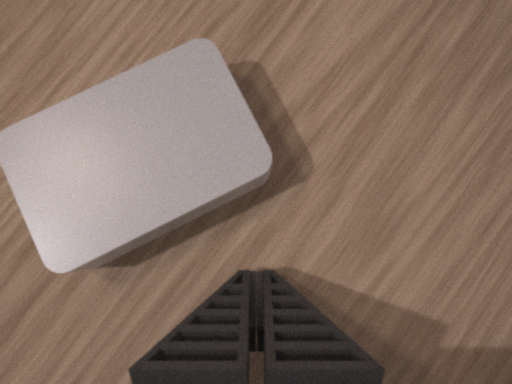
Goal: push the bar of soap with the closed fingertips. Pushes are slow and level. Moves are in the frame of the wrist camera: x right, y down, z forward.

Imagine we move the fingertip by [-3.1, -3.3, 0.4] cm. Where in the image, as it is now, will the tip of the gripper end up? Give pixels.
[174, 190]

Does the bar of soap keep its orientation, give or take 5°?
Yes

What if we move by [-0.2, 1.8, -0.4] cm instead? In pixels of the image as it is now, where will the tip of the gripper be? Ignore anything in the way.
[250, 336]
